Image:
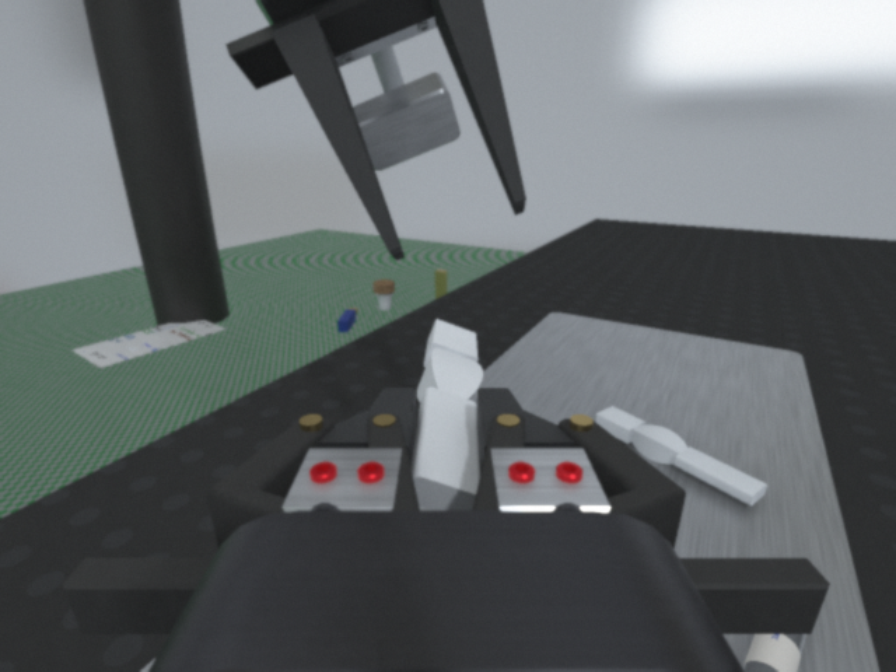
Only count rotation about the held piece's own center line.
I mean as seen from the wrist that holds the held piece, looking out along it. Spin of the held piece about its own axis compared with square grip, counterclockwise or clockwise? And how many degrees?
clockwise, 21°

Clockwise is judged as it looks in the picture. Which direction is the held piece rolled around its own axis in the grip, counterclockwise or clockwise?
clockwise
